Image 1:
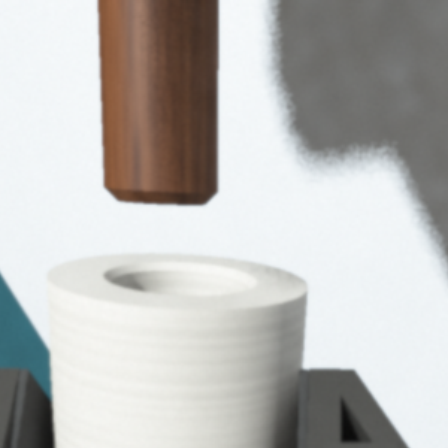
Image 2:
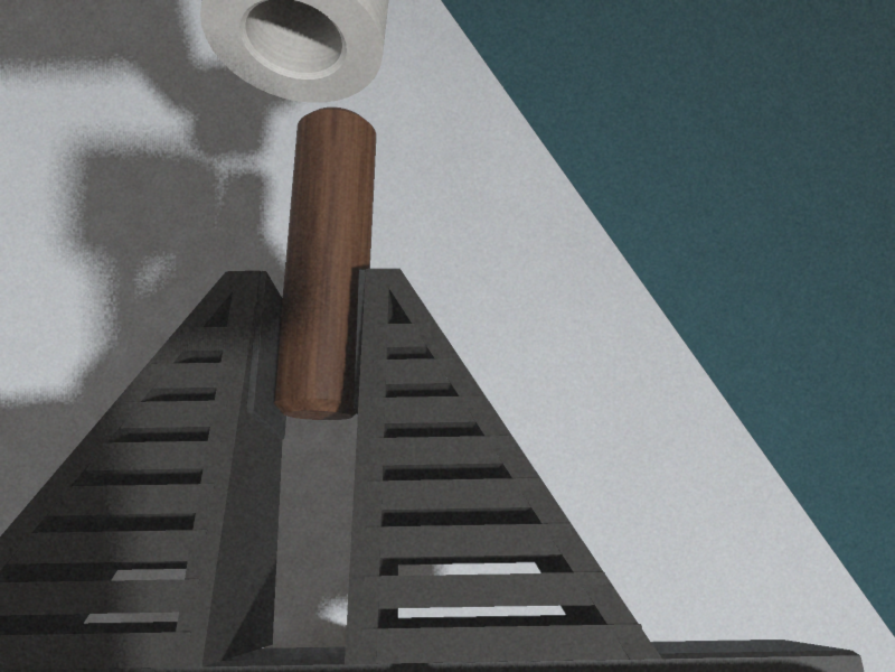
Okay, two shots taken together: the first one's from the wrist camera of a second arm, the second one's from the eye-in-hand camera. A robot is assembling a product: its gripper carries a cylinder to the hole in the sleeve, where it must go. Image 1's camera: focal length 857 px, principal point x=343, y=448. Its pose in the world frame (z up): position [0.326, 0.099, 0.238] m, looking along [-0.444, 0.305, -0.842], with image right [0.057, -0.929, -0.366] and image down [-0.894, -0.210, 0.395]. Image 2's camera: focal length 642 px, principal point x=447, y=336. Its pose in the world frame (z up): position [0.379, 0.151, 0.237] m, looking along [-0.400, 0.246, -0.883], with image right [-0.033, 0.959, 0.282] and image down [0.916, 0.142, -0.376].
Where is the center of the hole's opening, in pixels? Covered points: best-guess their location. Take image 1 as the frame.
x=181, y=277

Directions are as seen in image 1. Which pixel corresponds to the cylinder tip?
x=161, y=203

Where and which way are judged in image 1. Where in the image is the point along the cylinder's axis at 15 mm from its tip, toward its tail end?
x=159, y=59

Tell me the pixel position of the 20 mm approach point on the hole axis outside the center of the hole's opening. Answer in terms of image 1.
x=182, y=68

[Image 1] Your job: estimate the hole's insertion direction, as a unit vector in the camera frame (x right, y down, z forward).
[-0.08, 0.92, 0.39]

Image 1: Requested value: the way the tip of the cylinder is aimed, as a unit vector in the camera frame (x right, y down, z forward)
[-0.05, 0.95, 0.31]

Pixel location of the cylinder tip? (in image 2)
x=337, y=125

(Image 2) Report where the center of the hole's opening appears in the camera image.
x=293, y=42

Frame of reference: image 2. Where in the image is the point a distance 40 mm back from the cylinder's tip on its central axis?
x=321, y=364

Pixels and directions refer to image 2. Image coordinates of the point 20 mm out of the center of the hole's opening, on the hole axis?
x=274, y=154

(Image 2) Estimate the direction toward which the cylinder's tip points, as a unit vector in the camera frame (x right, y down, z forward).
[0.01, -0.97, 0.26]

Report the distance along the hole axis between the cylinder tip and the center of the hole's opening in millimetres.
5.7 mm

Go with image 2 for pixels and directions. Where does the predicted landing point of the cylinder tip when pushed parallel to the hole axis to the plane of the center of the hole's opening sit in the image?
x=341, y=96

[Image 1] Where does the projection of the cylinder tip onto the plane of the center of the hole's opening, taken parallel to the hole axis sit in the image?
x=161, y=253

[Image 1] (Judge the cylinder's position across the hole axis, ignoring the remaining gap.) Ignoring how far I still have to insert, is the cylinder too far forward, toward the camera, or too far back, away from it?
It's too far back.

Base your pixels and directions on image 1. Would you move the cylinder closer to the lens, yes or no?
Yes

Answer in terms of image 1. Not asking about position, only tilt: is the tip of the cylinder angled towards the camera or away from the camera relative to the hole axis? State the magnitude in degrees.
towards, 5°

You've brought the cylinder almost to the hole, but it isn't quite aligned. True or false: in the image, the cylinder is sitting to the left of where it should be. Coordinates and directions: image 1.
True

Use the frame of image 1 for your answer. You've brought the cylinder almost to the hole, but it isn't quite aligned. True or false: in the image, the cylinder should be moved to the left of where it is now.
False
